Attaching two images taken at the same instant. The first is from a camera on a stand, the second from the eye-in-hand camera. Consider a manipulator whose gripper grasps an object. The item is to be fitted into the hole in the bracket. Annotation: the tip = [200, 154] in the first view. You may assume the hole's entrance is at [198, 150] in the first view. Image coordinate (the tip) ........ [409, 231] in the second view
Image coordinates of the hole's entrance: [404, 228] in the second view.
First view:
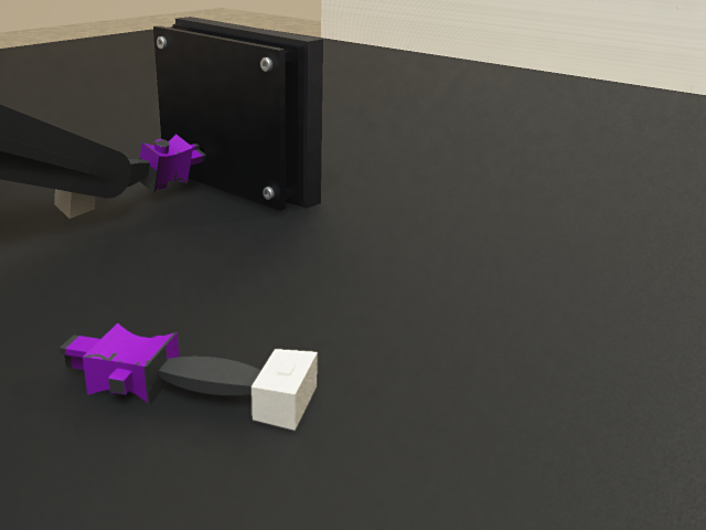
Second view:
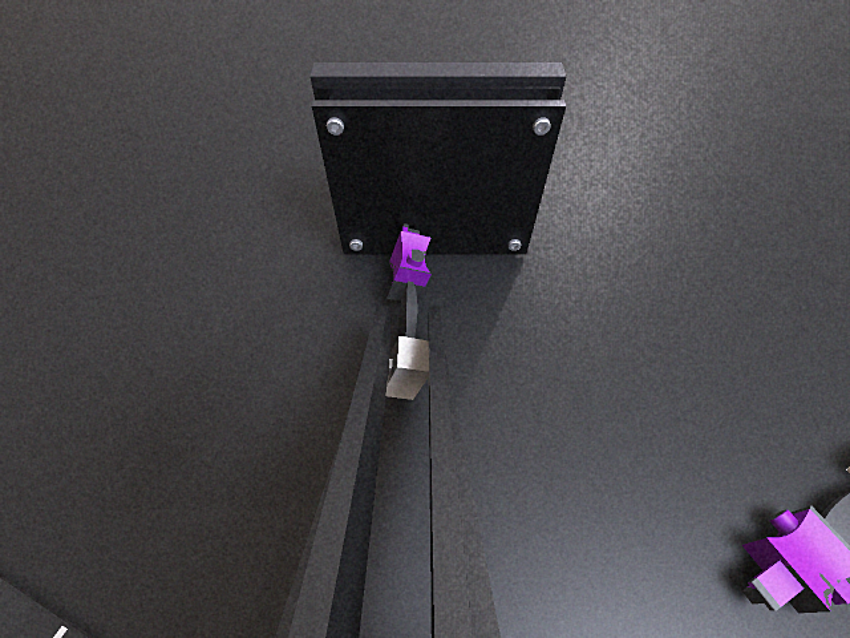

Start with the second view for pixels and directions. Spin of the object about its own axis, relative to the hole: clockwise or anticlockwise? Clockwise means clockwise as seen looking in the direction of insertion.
Clockwise

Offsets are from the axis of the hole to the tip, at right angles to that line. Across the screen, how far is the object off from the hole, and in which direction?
2 mm to the right

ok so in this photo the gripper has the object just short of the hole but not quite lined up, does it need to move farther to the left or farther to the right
farther to the left
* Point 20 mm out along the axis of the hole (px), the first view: [156, 161]
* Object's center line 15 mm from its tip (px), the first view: [169, 162]
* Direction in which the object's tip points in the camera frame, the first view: [0.65, -0.30, 0.70]
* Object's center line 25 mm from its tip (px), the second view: [408, 287]
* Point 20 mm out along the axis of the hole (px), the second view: [403, 272]
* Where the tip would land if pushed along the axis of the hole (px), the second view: [409, 230]
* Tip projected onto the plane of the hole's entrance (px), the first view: [201, 154]
